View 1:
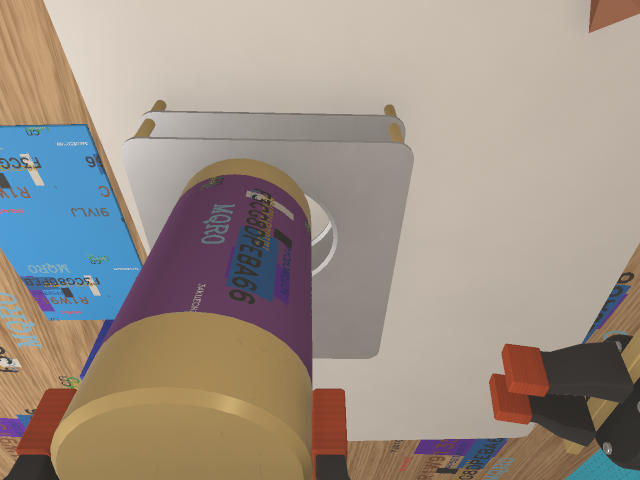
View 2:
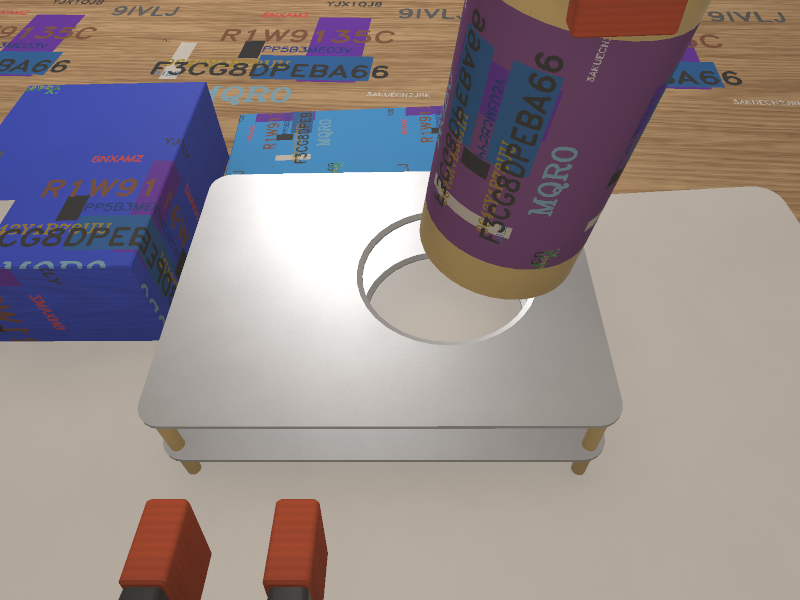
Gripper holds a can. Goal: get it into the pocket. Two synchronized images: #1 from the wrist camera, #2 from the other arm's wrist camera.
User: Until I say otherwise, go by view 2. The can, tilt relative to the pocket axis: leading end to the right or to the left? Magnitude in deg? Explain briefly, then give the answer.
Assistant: Leading end at (495, 241)
50 mm back along its center line: (536, 125)
If it were straight, that would be at (511, 122)
The difference has a component of 25.9 px to the right
At about 3.42 px/mm, that's 25.9 / 3.42 = 7.6 mm
Its tail end leans asin(7.6 / 50) = 9° that way, so its leading end points to the left
Answer: 9 degrees left
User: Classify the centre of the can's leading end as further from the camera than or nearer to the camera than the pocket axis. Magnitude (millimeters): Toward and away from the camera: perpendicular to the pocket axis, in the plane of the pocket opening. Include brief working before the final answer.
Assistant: View 2: leading end at (495, 241), pocket at (446, 271)
View 1: leading end at (246, 217), pocket at (268, 238)
Let g be the gap along the axis, d the offset away from view 2's camera, and s the offset to the right in view 2
s ≈ 16.8 mm
In view 2 it looks 11.4 mm out along the axis: 0.67 g + 0.74 d - 0.04 s = 11.4
In view 1 it looks -10.7 mm across the axis (right is positive): -1.0 d - 0.03 s = -10.7
Solving: g = 6.8 mm, d = 10.2 mm
Answer: 10.2 mm further
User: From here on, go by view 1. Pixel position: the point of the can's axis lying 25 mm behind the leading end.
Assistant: (238, 250)
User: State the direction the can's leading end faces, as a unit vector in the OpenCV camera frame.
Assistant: [-0.02, -0.54, 0.84]
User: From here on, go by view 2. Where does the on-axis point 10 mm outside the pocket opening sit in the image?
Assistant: (447, 252)
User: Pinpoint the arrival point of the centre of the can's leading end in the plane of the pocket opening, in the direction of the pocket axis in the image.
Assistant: (494, 254)
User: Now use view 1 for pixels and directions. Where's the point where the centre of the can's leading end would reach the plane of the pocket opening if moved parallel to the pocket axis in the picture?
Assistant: (247, 208)
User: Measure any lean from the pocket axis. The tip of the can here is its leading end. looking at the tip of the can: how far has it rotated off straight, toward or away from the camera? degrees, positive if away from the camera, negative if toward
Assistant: +9°
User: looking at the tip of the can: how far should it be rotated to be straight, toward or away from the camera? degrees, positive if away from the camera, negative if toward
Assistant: -9°
